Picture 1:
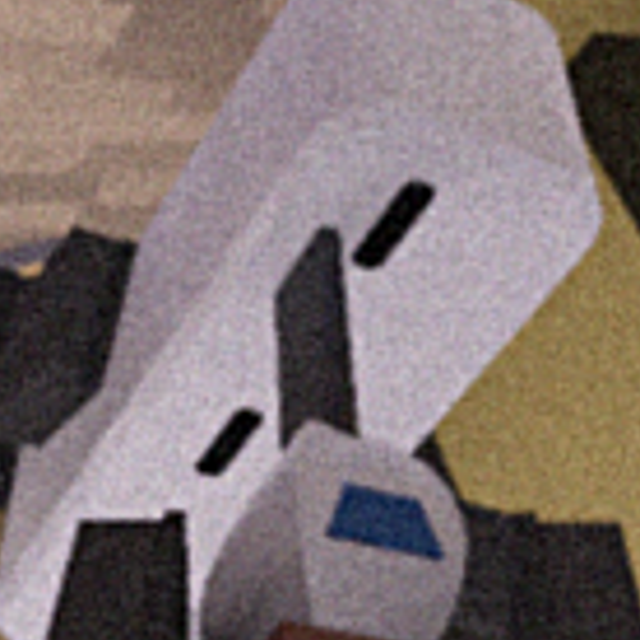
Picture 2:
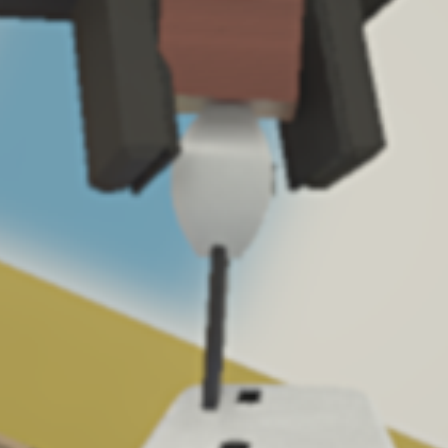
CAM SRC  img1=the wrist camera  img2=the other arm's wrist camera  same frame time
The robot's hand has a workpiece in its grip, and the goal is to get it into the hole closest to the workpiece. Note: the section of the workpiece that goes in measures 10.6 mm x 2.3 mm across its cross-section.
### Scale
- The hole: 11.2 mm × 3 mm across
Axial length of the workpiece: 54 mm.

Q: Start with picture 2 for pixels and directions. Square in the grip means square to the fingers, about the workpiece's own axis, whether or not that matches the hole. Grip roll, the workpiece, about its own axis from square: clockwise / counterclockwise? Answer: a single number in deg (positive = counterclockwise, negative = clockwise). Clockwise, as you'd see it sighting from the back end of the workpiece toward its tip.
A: -26.5
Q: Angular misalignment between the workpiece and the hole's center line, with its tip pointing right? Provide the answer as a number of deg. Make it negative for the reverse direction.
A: -2.5
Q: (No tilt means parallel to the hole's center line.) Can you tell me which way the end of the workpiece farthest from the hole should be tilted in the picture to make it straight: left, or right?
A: Left
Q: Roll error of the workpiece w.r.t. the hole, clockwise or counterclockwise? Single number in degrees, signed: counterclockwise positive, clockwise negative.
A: 1.9
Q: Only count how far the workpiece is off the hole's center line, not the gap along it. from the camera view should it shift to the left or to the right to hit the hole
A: to the right
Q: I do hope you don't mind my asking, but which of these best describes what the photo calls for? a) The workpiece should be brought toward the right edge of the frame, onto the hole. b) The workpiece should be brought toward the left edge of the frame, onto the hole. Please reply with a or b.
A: a
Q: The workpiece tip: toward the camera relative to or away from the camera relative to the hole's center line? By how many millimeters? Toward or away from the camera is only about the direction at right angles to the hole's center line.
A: 6.9 mm toward
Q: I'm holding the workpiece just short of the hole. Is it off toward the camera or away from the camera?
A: It's off toward the camera.
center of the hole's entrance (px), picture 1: (392, 226)
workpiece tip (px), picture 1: (306, 263)
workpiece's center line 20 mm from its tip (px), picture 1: (319, 458)
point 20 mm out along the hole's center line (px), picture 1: (409, 416)
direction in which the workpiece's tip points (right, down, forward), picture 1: [-0.09, -0.59, 0.80]
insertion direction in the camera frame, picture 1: [-0.05, -0.58, 0.82]
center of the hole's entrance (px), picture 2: (249, 396)
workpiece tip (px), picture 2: (211, 403)
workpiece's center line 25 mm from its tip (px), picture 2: (222, 218)
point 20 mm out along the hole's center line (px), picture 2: (251, 255)
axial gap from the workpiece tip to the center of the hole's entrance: 0.2 mm
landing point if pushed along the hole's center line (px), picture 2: (211, 405)
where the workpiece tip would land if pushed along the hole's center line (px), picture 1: (306, 262)
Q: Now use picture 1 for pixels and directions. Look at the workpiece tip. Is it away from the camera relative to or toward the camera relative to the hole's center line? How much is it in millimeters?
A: 3.8 mm away
